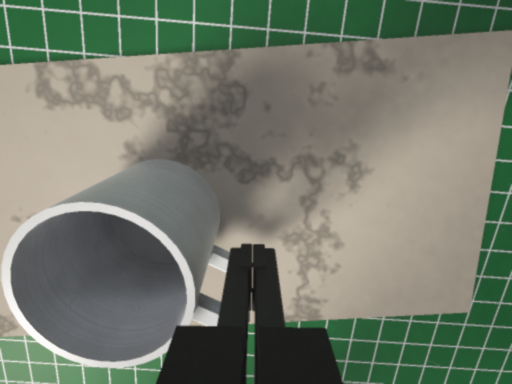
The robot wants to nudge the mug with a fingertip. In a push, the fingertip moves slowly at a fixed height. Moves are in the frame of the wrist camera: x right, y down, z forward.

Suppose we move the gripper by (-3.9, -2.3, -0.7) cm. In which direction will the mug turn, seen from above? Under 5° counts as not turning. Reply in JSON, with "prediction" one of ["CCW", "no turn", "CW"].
{"prediction": "CCW"}

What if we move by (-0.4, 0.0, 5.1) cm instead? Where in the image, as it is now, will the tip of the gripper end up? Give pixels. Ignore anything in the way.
(247, 245)

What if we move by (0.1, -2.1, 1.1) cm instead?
(254, 219)

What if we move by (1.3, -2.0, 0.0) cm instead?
(277, 223)
